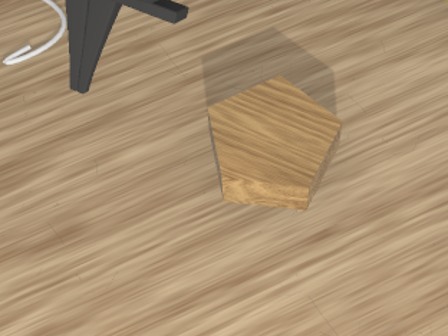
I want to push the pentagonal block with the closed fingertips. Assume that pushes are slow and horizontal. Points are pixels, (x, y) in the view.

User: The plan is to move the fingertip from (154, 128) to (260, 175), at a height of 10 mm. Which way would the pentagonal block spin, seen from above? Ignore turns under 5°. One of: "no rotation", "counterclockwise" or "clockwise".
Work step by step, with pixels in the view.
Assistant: In the view, it goes mostly right.
The center of mass is at (271, 145).
The push's line passes below the center of mass.
Pushing right, below the center of mass, turns it counterclockwise.
Answer: counterclockwise
